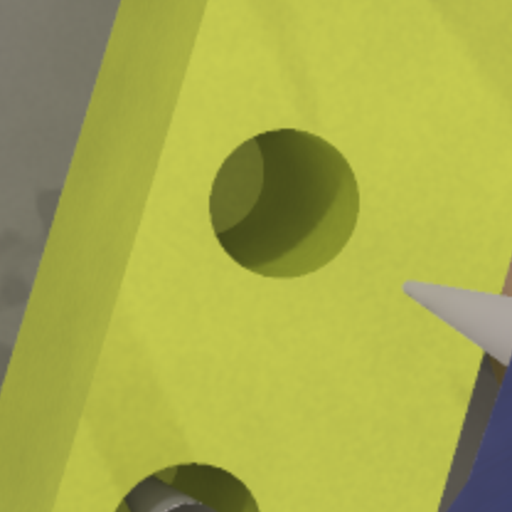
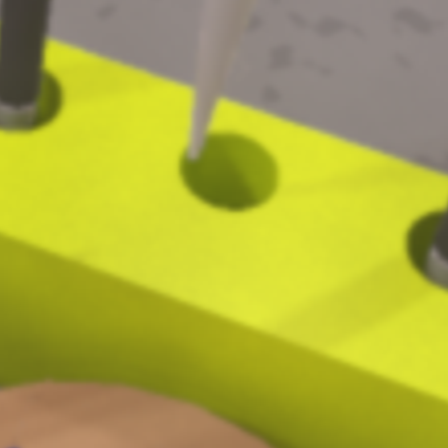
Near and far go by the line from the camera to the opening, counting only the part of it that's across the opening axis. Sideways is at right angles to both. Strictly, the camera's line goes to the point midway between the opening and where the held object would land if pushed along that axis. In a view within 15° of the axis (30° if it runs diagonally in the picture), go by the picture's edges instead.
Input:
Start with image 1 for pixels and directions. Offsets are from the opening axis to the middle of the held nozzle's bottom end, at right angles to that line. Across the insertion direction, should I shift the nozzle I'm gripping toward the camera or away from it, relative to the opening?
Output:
I should shift it toward the camera.
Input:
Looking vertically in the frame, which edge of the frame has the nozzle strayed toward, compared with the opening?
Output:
The bottom edge
